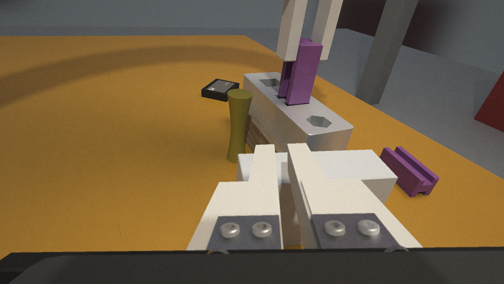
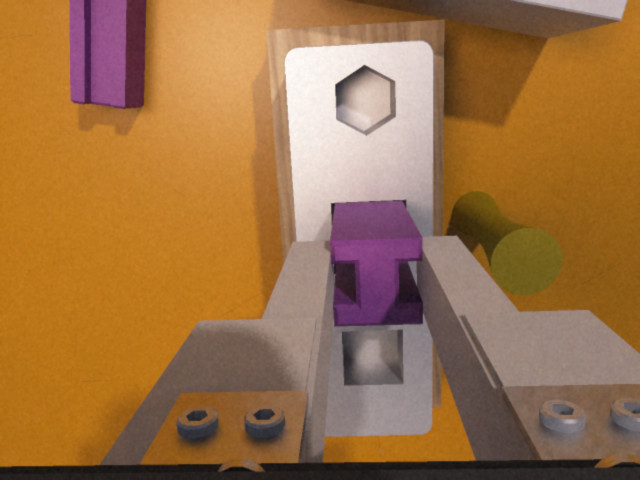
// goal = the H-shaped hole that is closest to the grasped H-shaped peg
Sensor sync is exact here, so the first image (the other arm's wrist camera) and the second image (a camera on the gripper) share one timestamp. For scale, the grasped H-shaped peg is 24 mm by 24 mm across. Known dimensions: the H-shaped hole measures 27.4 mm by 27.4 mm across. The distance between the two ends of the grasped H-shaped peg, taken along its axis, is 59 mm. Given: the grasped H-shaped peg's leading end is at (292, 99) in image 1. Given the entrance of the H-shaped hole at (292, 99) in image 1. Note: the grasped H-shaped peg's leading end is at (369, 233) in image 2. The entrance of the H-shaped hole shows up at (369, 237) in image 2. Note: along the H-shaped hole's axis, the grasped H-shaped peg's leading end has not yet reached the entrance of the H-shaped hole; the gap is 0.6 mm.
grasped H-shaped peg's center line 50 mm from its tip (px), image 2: (375, 274)
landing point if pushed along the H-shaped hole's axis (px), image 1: (292, 99)
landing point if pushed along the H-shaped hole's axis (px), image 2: (369, 233)
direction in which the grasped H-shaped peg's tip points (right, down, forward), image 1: [-0.11, 0.82, 0.57]
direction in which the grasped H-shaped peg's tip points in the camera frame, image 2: [0.05, -0.24, 0.97]

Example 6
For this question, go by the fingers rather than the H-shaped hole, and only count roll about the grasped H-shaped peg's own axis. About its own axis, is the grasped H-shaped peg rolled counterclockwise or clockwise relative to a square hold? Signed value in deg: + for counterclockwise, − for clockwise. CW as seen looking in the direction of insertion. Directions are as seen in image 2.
0.0

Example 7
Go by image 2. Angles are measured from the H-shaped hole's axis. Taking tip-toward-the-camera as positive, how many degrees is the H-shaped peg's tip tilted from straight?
-1.7 degrees

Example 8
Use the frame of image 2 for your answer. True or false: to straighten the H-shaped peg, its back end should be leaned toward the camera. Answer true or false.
false
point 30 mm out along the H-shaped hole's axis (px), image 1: (297, 71)
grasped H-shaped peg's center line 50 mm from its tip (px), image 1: (303, 50)
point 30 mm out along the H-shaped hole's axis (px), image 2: (374, 262)

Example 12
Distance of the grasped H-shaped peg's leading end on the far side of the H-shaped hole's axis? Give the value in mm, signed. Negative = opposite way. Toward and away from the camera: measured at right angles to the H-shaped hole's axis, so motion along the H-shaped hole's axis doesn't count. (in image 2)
-1.7

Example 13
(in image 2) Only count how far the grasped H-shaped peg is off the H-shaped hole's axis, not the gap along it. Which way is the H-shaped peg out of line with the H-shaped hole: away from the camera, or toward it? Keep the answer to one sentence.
It is out of line toward the camera.

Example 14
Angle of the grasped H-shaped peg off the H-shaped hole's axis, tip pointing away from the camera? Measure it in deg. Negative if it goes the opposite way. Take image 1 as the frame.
0.9

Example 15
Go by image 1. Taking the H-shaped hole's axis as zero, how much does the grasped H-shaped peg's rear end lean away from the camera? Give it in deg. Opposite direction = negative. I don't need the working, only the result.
-0.9
